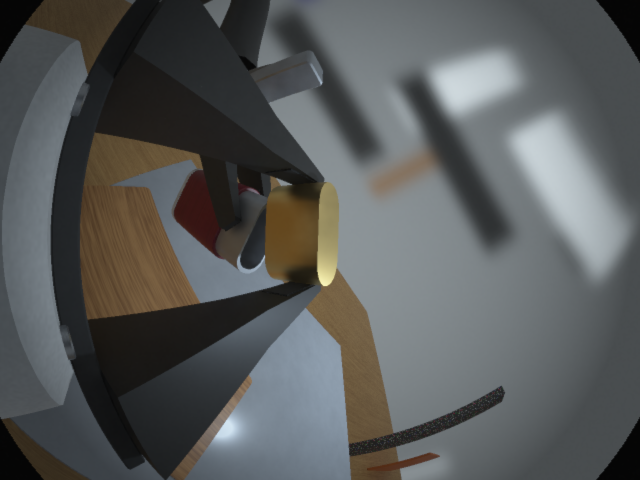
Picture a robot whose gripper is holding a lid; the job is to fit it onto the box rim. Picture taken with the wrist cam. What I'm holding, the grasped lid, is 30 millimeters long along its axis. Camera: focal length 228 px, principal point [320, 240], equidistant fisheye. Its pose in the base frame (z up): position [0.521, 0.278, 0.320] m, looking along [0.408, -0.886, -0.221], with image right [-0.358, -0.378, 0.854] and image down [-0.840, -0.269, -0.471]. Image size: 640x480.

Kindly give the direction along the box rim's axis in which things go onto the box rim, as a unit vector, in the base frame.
[0.79, 0.00, -0.61]

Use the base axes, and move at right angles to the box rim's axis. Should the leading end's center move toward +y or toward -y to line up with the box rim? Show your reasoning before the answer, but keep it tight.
Move toward the bottom of the picture ≈ 8.0 mm, along [-0.61, 0.02, -0.79]
Move away from the viewer ≈ 1.9 mm, along [-0.01, -1.00, -0.01]
y: 8.0 × 0.02 + 1.9 × -1.0 = -1.7 mm
Final answer: -y

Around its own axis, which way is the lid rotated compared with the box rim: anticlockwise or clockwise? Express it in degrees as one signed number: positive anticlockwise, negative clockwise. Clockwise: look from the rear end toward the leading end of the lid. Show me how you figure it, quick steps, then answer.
Across its leading end, its midline runs from [279, 278] to [282, 187]
Matched to the box rim, that would run from [273, 279] to [287, 190]
So it's rolled about 13° anticlockwise
Final answer: 13

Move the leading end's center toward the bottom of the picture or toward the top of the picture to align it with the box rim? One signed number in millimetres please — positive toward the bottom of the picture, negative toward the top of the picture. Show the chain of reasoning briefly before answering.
Leading end at [279, 232], box rim at [261, 238]
Gap along the axis ≈ 12.2 mm
Pushed straight on, it lands at [265, 225]
Its miss has a component of 13.2 px toward the top of the picture
Scale that way ≈ 1.65 px/mm
Offset = 13.2 / 1.65 = 8.0 mm
Final answer: 8.0

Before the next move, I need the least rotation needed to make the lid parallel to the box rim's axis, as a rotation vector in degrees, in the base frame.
[0, -21, 0]

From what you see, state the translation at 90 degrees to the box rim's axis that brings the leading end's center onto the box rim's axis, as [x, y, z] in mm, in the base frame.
[-4.9, -1.8, -6.4]

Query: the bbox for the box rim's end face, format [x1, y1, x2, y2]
[237, 200, 283, 273]

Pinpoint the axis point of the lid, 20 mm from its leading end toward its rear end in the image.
[311, 233]

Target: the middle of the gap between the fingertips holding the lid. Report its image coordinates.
[312, 233]

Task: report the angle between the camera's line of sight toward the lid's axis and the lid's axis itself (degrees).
56

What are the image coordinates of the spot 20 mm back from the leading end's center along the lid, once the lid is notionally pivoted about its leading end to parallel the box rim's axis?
[307, 246]
